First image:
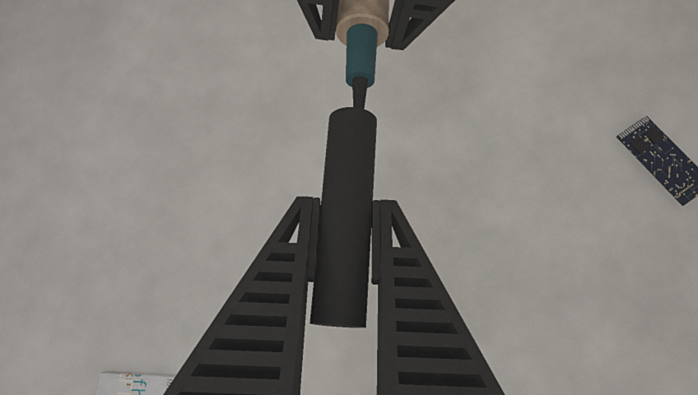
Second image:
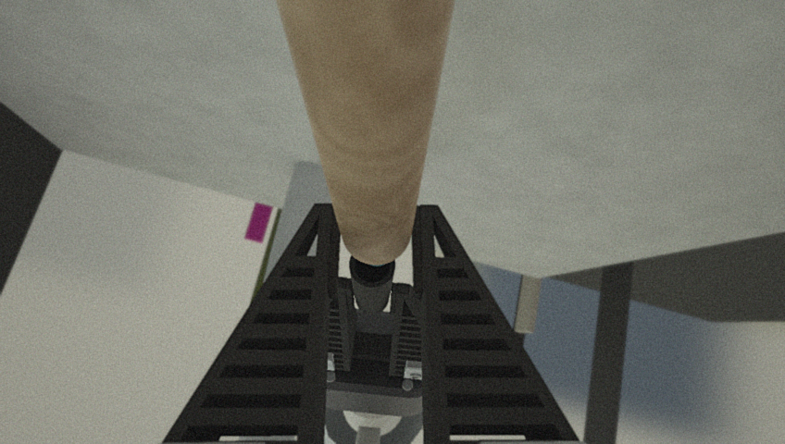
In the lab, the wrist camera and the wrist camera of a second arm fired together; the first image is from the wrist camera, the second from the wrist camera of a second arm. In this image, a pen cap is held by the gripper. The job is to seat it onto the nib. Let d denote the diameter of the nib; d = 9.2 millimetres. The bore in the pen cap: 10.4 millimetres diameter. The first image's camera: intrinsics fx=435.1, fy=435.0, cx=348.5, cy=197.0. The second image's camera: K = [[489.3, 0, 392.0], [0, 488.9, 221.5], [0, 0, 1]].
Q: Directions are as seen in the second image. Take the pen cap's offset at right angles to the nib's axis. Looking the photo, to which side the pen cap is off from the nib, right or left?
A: Left
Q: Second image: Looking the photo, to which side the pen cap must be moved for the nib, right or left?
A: Right
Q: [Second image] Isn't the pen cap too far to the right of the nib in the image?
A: No
